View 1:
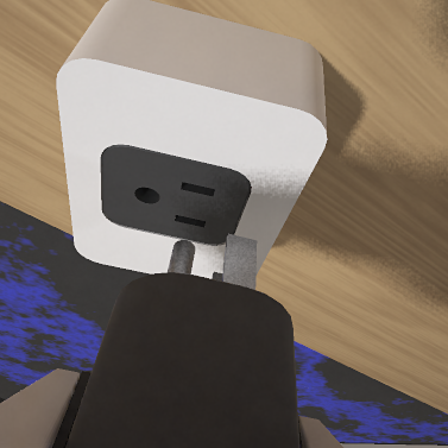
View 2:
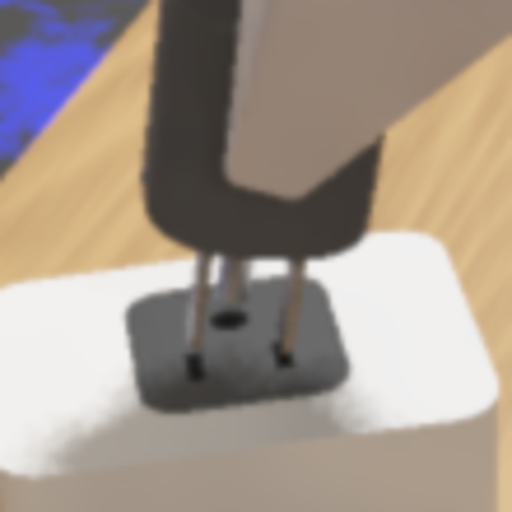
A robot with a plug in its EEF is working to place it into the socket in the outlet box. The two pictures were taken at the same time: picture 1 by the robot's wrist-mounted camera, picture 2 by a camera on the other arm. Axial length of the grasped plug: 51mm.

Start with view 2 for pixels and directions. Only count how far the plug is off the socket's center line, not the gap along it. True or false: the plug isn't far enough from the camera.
True

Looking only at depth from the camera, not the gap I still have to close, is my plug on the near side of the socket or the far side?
It's on the near side.

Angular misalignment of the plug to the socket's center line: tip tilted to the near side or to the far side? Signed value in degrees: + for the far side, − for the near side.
-1

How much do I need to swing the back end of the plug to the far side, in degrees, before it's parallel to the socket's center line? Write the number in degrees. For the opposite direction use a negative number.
-1
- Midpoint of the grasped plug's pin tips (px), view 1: x=211, y=252
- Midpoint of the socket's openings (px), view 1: x=172, y=201
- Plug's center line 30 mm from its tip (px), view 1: x=191, y=392
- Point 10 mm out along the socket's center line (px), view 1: x=162, y=237
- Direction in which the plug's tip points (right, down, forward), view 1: [0.06, -0.58, 0.81]
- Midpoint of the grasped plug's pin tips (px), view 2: x=235, y=320
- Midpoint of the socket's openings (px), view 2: x=234, y=341
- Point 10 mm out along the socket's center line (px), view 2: x=229, y=283
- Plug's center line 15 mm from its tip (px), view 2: x=249, y=227
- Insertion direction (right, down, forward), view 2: [0.13, 0.79, 0.60]
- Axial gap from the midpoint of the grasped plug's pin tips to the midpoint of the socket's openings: 10.8 mm
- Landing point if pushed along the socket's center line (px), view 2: x=241, y=383
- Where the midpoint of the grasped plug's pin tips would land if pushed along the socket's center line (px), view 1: x=217, y=212
